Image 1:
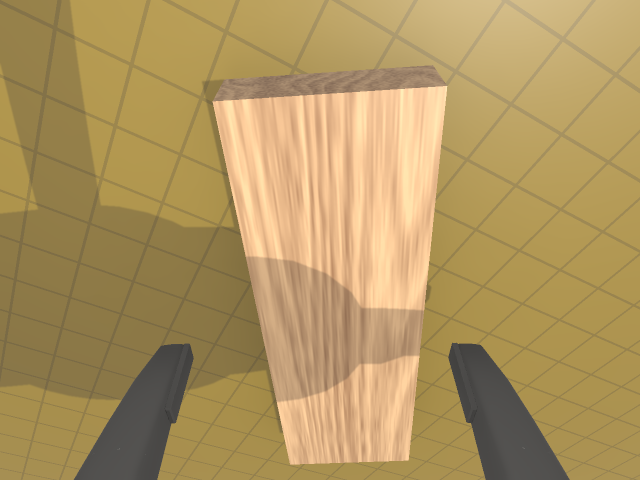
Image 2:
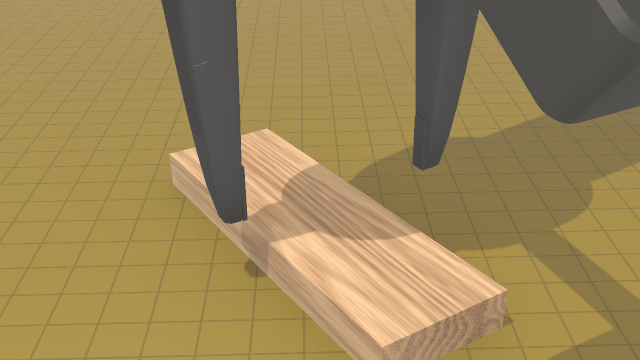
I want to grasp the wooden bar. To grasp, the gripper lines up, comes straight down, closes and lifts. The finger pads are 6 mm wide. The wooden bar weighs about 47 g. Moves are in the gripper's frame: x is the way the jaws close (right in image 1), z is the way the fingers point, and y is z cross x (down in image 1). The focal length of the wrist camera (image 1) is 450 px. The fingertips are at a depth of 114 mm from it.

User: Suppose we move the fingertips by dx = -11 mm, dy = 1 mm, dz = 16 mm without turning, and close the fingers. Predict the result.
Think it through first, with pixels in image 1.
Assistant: Open fingertips: (166, 306) and (396, 305)
Their height above the table: 5 mm
Way in: a finger hits the wooden bar at (401, 319).
Answer: A finger hits the wooden bar on the way in.

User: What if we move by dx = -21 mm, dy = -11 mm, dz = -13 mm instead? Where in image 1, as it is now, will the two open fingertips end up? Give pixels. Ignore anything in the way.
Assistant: (70, 364) and (372, 363)

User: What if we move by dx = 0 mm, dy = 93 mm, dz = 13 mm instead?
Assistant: (239, 475) and (402, 474)
